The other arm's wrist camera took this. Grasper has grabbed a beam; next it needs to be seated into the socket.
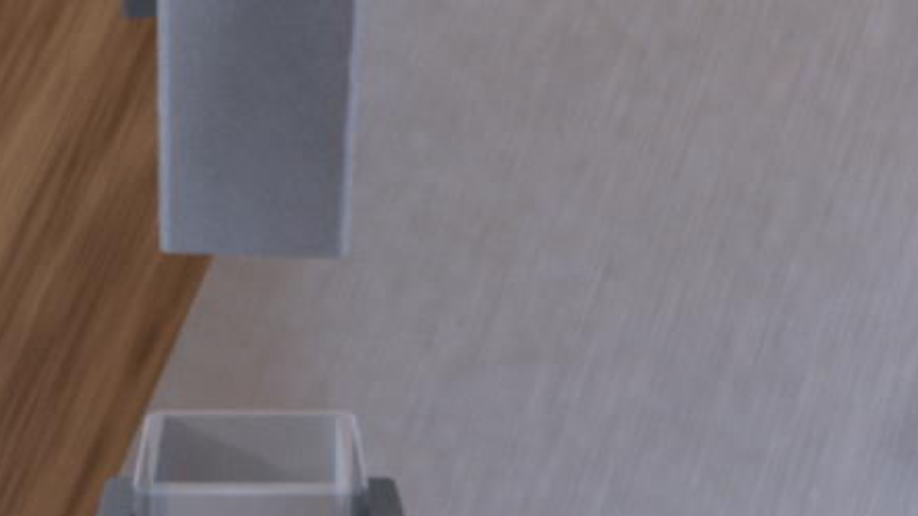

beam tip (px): (255, 225)
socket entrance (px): (250, 447)
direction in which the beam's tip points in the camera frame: [-0.03, 0.85, 0.53]
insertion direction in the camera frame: [0.00, 0.90, 0.44]
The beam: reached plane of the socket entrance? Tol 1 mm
no
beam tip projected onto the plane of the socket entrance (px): (255, 412)
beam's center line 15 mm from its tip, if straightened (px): (255, 84)
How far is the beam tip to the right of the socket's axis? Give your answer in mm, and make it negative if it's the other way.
0.5
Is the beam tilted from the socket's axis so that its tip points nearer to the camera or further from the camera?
further
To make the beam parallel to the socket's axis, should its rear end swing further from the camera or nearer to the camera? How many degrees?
5.7° further
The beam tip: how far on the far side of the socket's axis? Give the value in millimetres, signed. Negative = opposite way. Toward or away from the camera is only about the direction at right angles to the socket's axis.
11.3
